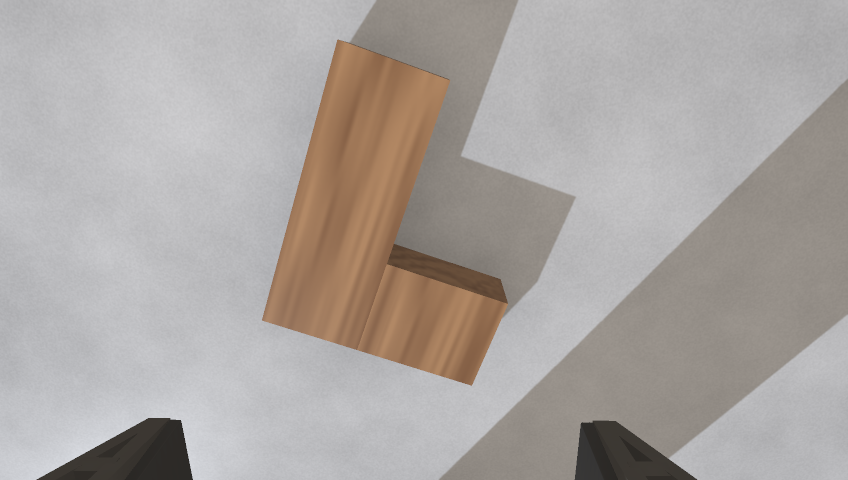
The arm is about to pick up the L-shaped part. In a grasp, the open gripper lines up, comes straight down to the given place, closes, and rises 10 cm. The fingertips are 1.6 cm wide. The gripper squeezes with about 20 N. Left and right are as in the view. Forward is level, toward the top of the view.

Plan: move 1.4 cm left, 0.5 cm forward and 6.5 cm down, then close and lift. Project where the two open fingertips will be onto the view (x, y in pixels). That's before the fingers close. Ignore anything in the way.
(241, 283) and (474, 283)

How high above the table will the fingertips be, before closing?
0.7 cm

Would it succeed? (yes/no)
no
